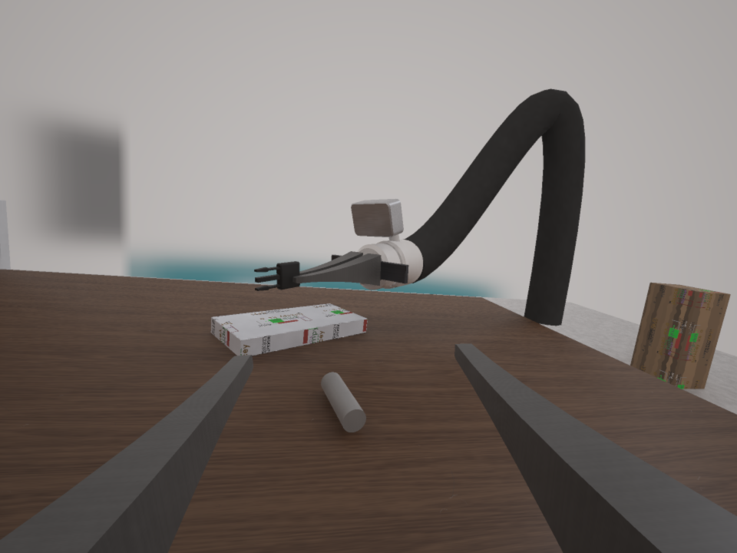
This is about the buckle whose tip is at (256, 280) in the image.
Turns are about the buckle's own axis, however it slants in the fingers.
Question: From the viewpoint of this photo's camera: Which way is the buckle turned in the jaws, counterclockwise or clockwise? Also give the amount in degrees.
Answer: 0°
